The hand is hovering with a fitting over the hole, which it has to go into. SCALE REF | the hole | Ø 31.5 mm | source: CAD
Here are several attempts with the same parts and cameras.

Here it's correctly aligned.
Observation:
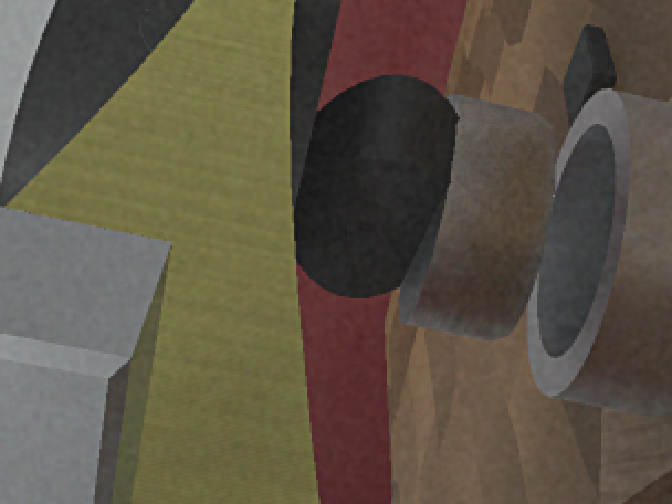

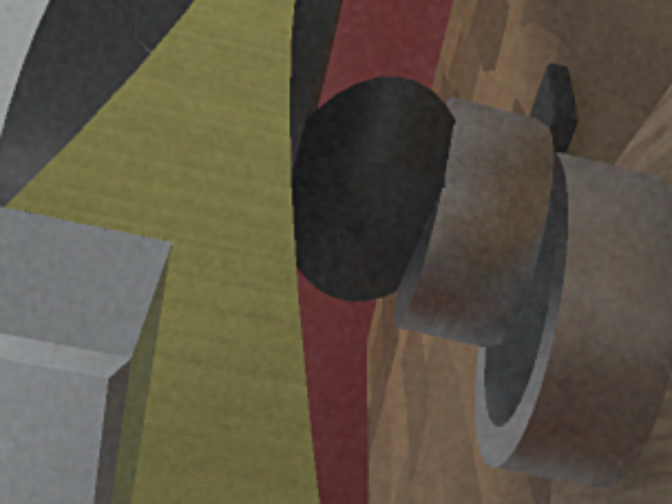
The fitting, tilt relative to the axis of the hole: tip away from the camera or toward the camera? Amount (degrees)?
toward, 1.6°

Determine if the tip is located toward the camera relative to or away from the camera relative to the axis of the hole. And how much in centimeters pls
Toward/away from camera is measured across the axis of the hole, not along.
toward, 0.1 cm
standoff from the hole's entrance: 0.2 cm

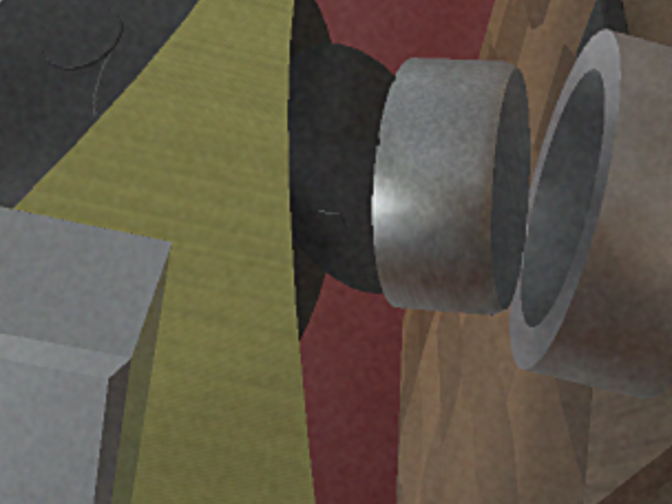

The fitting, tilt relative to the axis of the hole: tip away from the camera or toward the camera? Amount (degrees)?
toward, 18.3°

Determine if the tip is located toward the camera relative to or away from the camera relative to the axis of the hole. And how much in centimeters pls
away, 0.2 cm
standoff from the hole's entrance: 0.5 cm

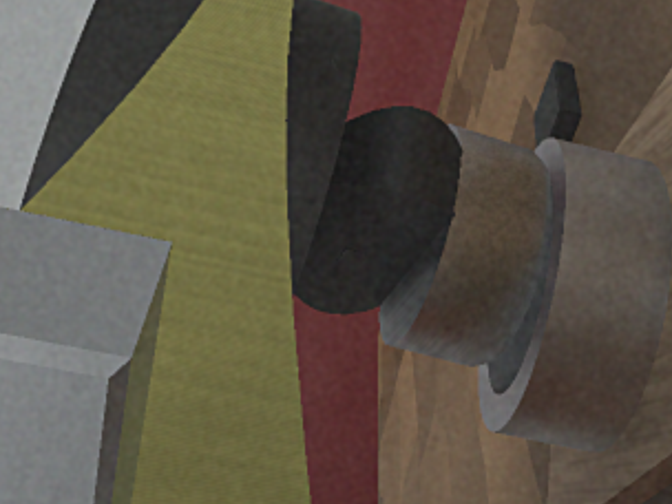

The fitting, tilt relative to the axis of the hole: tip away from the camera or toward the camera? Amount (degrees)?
away, 6.8°

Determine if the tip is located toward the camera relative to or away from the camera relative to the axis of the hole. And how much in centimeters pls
toward, 0.3 cm
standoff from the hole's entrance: 0.3 cm

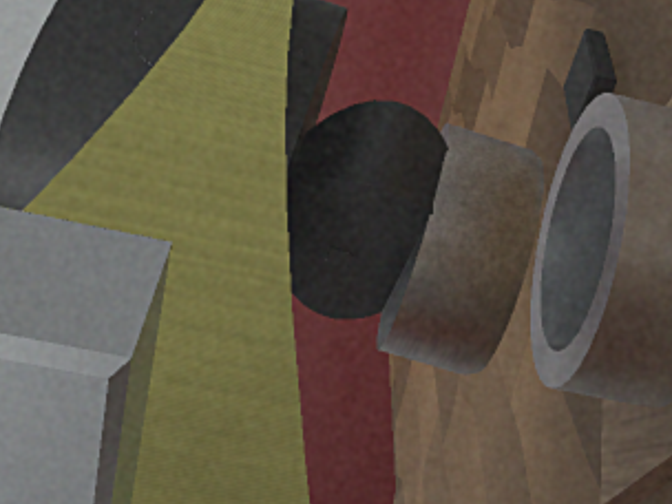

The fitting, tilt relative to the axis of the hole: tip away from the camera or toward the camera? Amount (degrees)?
toward, 2.0°

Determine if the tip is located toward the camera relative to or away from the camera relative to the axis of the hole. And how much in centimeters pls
toward, 0.6 cm
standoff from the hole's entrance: 1.0 cm

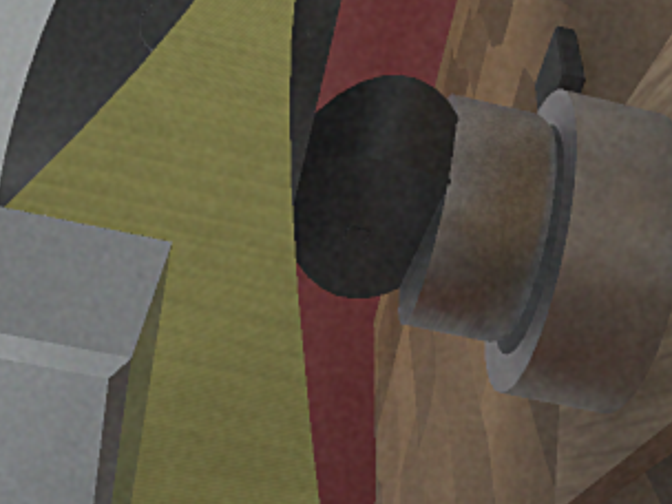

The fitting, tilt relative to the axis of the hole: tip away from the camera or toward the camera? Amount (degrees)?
0.0°

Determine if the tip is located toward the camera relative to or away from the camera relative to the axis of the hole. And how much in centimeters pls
toward, 0.3 cm
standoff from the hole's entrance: 0.2 cm

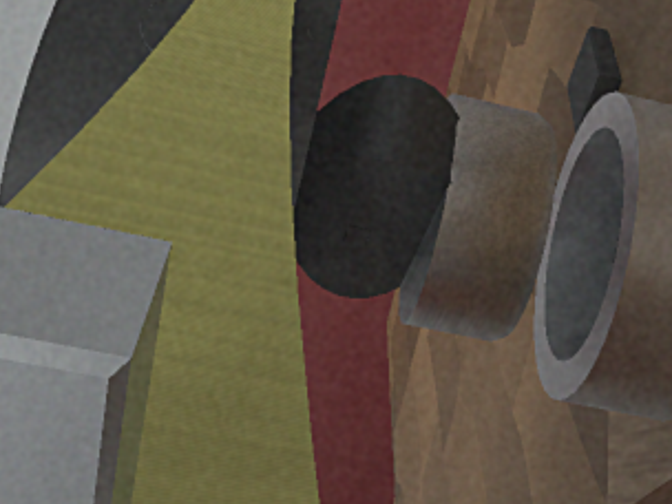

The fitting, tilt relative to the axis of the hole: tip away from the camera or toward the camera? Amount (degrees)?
0.0°

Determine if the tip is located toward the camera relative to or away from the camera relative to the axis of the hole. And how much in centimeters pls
0.0 cm
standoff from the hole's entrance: 0.8 cm
